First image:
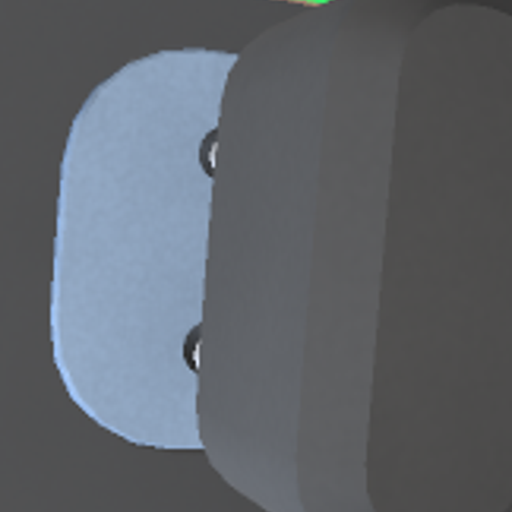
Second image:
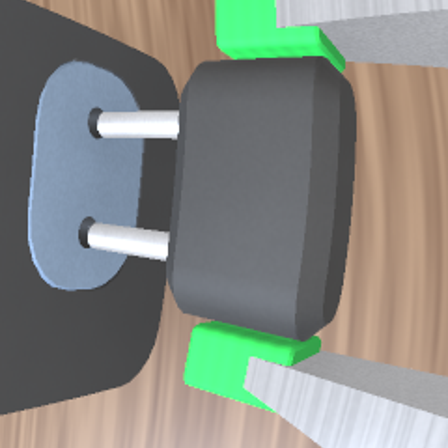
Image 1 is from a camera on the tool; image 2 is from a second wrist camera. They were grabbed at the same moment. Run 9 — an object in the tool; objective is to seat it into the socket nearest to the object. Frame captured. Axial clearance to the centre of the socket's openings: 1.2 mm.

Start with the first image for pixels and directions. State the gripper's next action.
It's lined up and straight, so guide it straight in.
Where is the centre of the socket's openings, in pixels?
(217, 251)
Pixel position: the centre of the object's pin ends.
(221, 255)
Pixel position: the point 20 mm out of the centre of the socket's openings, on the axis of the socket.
(298, 256)
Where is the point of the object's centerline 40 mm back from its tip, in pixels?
(438, 272)
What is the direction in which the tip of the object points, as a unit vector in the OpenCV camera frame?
[-0.49, -0.13, 0.86]
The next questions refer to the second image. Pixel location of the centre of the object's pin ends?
(98, 179)
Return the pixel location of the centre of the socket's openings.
(93, 177)
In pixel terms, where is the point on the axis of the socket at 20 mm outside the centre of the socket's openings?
(194, 184)
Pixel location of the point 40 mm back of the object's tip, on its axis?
(323, 199)
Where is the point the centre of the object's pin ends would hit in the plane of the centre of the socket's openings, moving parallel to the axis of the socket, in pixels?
(93, 179)
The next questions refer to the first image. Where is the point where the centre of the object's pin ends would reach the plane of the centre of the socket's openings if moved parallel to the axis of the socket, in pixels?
(217, 254)
